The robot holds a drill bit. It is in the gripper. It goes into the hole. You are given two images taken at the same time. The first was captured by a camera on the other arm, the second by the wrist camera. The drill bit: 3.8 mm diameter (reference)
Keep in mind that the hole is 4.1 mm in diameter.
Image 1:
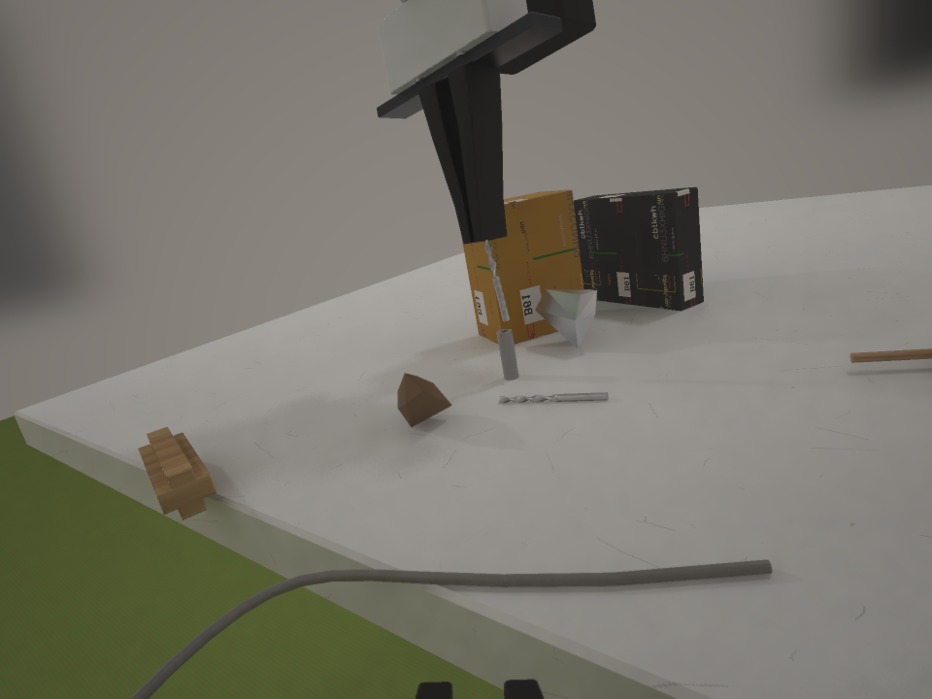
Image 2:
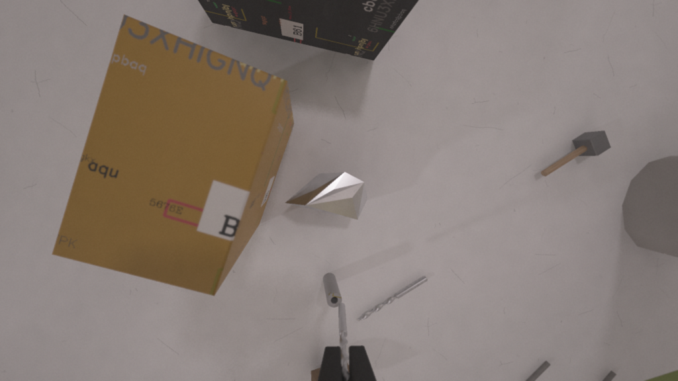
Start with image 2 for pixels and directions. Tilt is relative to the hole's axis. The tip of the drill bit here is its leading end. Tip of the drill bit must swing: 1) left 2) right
1
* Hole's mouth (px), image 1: [504, 331]
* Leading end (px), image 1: [506, 320]
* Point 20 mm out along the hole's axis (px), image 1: [498, 296]
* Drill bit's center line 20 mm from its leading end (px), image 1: [497, 285]
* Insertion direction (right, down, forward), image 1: [0.17, 0.94, 0.29]
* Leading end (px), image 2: [341, 305]
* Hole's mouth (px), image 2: [334, 300]
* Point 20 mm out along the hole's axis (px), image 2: [339, 321]
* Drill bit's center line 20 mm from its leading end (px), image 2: [342, 328]
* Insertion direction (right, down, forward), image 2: [-0.14, -0.11, 0.98]
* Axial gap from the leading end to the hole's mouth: 6 mm
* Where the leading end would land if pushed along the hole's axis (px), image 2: [339, 299]
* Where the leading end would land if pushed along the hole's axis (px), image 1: [508, 331]
